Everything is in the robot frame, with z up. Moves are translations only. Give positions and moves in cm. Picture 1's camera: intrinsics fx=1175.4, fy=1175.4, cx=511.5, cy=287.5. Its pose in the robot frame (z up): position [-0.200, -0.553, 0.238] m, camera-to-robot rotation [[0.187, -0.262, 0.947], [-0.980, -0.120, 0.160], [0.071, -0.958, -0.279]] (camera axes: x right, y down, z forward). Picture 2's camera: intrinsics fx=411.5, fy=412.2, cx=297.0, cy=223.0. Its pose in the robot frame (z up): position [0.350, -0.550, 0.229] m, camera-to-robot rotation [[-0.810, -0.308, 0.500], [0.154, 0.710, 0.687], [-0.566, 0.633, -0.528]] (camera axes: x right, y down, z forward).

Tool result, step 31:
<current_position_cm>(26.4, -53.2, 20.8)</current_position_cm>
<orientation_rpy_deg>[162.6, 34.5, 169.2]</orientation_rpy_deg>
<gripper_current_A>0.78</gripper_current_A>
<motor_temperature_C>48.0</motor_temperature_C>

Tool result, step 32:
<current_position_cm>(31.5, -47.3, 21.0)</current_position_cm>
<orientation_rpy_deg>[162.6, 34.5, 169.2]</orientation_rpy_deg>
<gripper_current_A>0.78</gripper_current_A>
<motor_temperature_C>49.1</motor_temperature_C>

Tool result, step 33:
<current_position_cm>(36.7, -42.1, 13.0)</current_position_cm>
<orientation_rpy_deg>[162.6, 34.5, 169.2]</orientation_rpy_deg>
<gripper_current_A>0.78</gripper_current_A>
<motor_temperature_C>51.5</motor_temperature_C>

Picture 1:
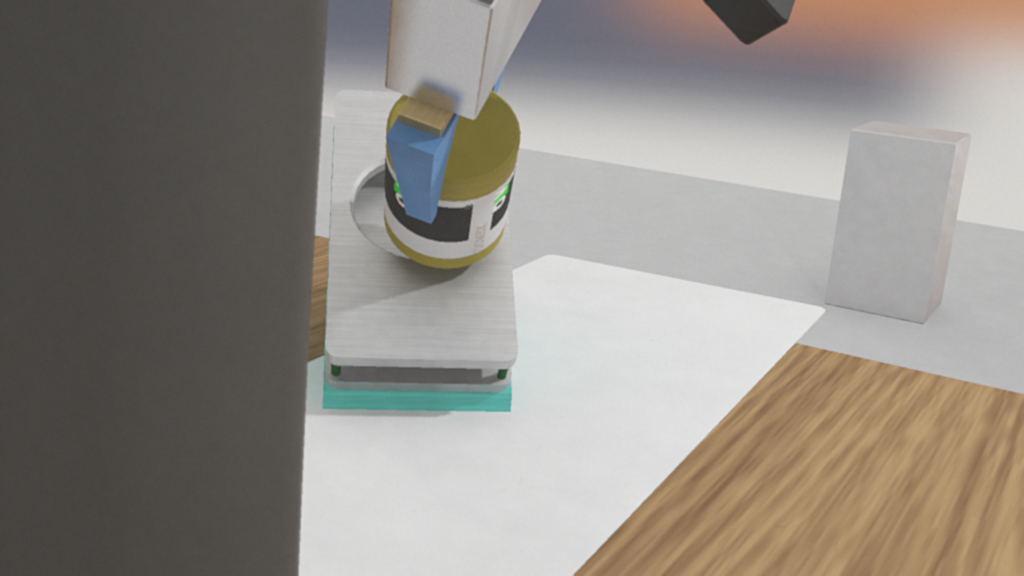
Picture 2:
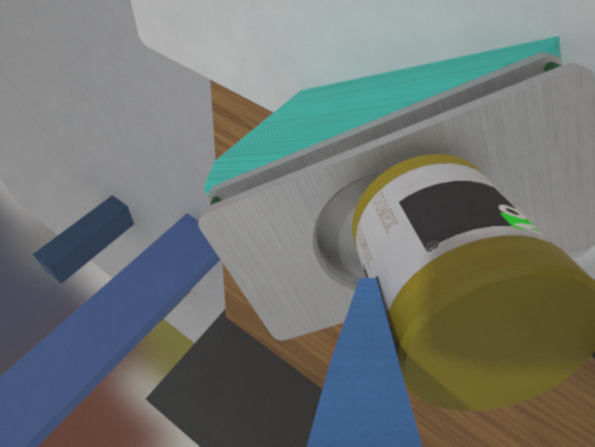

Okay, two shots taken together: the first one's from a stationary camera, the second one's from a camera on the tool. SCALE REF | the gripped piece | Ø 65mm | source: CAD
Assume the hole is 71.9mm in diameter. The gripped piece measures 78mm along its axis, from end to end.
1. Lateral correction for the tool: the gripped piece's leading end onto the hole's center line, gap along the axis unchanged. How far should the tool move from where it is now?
(0.9, 1.7, 1.1)

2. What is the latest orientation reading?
[162.6, 34.5, 169.2]

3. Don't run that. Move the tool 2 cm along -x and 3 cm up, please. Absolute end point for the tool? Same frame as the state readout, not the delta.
(34.7, -42.1, 16.0)

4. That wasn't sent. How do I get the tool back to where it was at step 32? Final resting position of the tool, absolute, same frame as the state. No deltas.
(31.5, -47.3, 21.0)
